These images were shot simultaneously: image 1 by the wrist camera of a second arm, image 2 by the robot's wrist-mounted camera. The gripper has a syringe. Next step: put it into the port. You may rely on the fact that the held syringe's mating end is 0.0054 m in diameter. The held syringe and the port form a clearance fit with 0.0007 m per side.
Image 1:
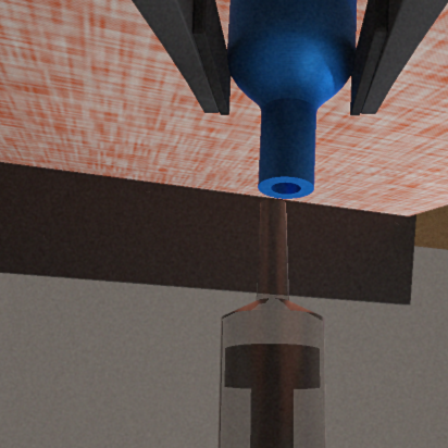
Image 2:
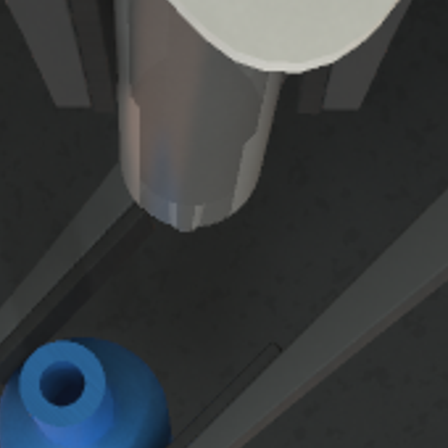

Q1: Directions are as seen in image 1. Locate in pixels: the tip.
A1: (273, 204)

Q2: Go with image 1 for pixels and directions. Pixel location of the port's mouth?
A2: (285, 188)

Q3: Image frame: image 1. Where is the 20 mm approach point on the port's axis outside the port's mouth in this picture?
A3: (282, 276)

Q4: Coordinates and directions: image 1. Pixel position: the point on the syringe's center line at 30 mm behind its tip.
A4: (272, 381)

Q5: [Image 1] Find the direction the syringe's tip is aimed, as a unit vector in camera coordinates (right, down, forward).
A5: [0.01, -0.98, 0.18]

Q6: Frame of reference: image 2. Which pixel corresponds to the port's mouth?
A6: (62, 383)

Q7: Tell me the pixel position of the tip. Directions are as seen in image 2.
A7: (185, 216)

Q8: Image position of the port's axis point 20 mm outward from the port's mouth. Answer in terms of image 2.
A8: (44, 350)

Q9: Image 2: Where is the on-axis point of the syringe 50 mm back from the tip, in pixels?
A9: (203, 33)

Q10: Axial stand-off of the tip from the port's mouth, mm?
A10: 13.7 mm

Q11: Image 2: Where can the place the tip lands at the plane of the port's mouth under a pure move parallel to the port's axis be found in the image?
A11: (186, 249)

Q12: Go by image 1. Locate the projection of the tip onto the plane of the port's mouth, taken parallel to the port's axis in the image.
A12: (276, 128)

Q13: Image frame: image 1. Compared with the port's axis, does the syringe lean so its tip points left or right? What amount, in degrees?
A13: Left, 2°

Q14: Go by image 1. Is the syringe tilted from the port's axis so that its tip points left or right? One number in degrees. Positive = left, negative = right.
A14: 2

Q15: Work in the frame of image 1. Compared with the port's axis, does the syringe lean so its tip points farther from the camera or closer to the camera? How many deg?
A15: Farther, 2°

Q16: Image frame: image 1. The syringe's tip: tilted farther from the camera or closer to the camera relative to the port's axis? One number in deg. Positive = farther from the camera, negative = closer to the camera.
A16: 2

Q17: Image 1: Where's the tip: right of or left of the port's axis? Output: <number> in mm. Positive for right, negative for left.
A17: -2.3

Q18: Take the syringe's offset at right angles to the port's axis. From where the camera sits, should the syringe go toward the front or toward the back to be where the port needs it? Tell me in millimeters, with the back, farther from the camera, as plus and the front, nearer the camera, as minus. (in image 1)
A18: +26.6 mm

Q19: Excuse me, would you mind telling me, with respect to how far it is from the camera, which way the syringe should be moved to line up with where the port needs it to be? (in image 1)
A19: Farther from the camera

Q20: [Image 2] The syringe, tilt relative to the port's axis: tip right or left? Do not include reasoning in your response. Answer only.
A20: Left
